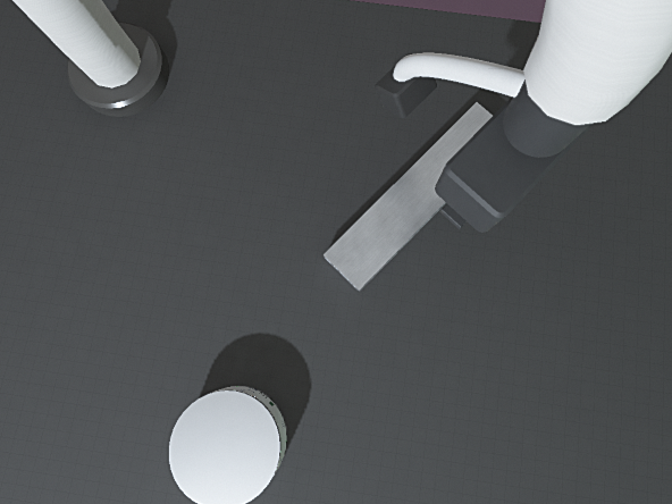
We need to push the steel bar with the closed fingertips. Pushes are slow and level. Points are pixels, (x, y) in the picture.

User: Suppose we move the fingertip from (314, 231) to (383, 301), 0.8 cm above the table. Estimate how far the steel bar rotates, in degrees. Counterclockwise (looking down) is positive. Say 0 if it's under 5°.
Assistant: 32
